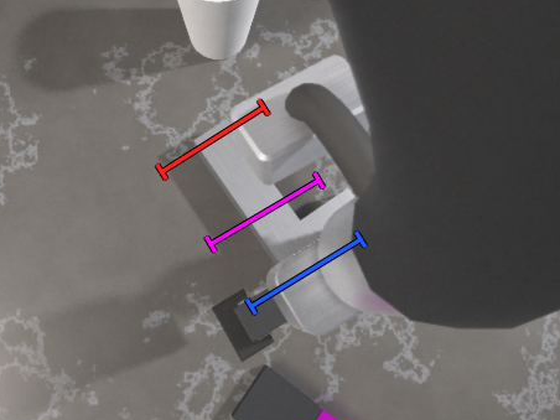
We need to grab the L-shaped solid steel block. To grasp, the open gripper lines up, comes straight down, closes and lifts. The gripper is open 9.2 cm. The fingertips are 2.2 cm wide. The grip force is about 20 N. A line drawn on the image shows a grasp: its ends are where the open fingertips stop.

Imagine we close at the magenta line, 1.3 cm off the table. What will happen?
It's held firmly, and lifts cleanly.
